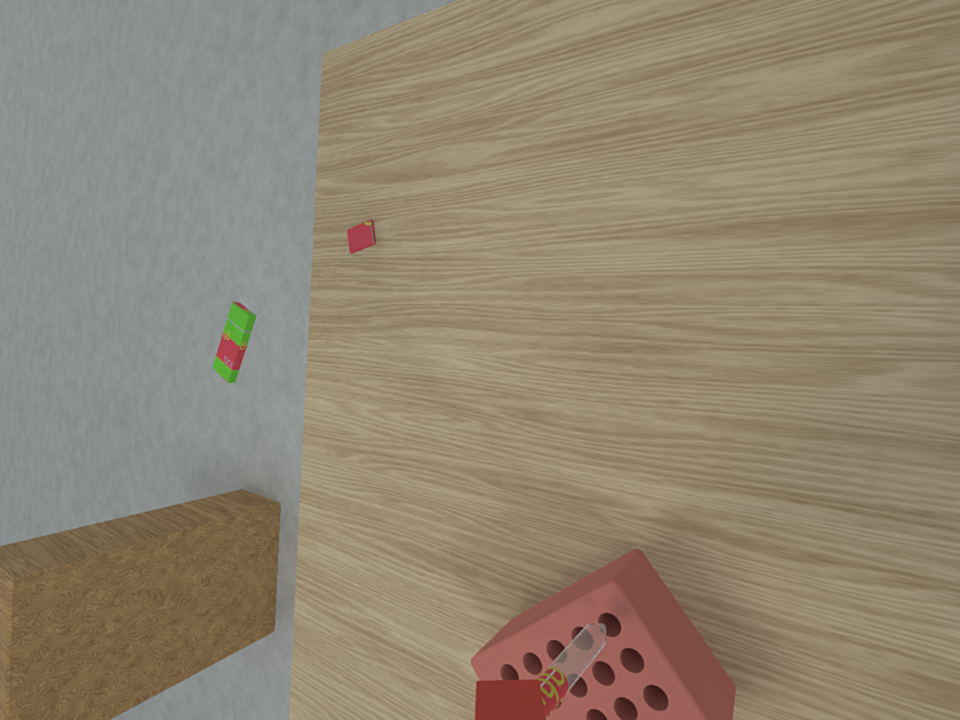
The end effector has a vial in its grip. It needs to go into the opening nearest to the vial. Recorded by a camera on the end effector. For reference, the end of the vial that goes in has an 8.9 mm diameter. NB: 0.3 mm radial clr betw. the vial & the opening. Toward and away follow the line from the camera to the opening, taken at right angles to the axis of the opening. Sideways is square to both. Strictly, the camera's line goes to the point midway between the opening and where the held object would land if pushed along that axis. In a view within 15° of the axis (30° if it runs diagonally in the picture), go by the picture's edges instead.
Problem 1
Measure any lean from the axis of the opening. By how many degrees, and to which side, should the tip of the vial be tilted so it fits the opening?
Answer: 3.7° to the left
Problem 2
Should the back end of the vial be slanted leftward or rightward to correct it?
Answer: It should be slanted rightward.
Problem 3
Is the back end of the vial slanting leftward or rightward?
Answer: It slants leftward.
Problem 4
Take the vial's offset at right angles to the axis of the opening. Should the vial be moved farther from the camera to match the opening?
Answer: Yes
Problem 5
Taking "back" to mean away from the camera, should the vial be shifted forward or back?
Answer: back
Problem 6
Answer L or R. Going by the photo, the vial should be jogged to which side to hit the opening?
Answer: R
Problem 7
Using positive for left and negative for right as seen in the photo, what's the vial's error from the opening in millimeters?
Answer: +1.6 mm
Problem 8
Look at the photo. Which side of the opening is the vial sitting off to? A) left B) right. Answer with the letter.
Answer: A
